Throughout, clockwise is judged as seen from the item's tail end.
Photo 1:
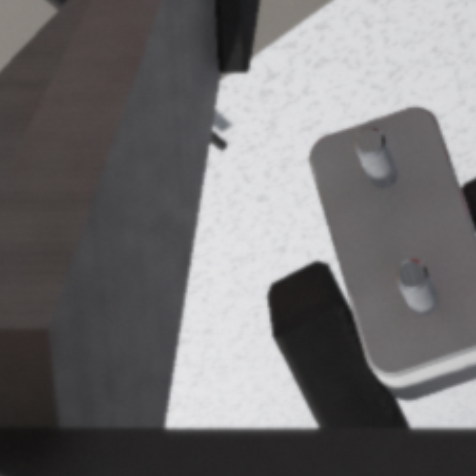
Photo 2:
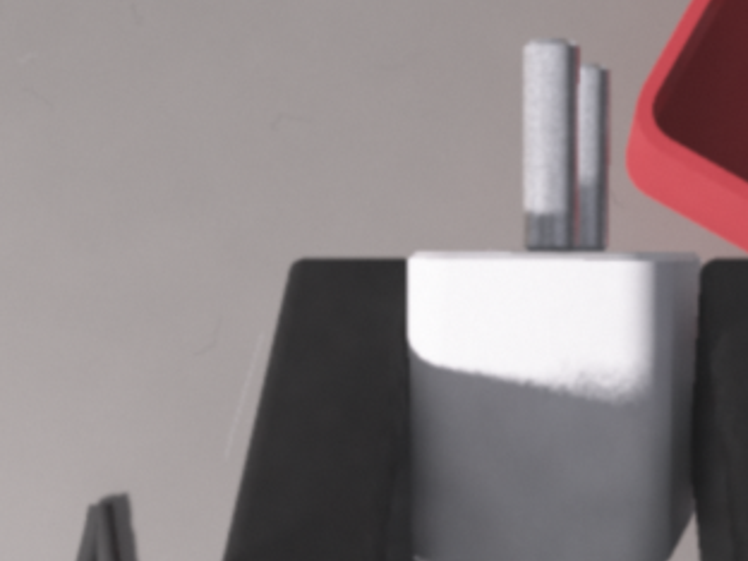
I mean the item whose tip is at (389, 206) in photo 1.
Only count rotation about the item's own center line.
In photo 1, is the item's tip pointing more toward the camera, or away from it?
Toward
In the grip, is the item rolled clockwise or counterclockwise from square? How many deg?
9° counterclockwise
